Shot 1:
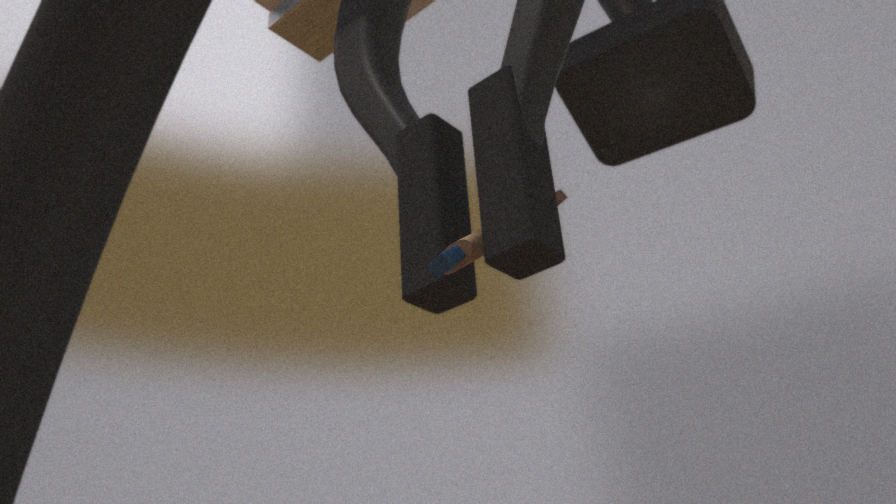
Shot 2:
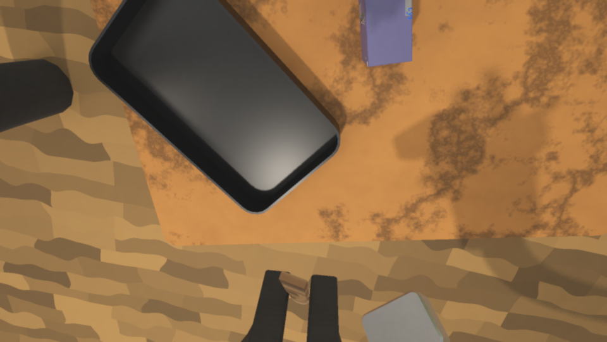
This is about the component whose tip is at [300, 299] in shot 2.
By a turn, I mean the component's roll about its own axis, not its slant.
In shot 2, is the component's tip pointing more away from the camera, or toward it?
Away
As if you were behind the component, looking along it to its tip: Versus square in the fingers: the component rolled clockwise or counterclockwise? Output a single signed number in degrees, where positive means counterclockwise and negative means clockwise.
-15
